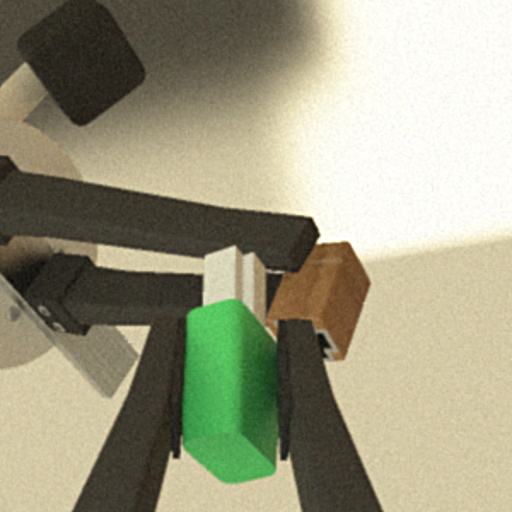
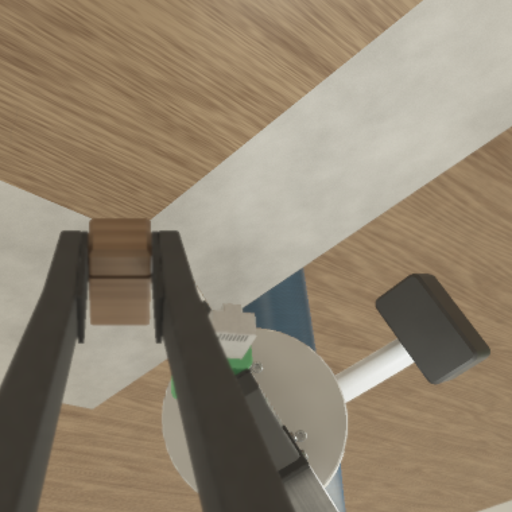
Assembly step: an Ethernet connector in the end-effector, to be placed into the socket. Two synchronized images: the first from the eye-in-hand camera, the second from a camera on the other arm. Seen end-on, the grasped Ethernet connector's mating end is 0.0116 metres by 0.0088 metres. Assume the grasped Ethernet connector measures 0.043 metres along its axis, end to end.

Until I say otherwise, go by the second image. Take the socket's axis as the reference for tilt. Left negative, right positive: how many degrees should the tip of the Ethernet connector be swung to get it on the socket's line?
-9°
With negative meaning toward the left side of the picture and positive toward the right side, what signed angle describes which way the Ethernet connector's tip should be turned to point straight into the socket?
-9°
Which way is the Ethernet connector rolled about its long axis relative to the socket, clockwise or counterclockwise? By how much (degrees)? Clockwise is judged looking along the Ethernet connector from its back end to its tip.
0 deg
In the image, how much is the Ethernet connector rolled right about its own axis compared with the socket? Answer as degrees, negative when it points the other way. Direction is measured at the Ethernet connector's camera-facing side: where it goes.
0
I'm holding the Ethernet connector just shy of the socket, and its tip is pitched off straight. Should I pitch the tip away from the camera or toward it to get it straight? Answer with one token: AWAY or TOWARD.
AWAY
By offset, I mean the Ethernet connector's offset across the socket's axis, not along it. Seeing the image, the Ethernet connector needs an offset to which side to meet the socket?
The left
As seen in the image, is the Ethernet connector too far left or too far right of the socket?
Too far right
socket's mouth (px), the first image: (304, 341)
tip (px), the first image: (234, 267)
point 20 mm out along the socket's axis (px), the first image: (276, 416)
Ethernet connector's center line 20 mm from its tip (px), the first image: (232, 350)
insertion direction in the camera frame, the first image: [0.33, -0.80, 0.51]
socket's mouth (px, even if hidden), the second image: (119, 306)
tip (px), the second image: (234, 322)
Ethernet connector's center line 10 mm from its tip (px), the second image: (224, 339)
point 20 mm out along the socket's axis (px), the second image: (119, 358)
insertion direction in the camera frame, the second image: [0.00, -0.76, -0.65]
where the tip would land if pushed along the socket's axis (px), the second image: (236, 308)
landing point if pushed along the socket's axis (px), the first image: (242, 248)
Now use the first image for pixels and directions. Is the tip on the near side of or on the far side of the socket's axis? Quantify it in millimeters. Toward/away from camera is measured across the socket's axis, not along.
22.5 mm to the near side
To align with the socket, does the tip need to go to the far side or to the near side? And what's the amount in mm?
22.5 mm to the far side
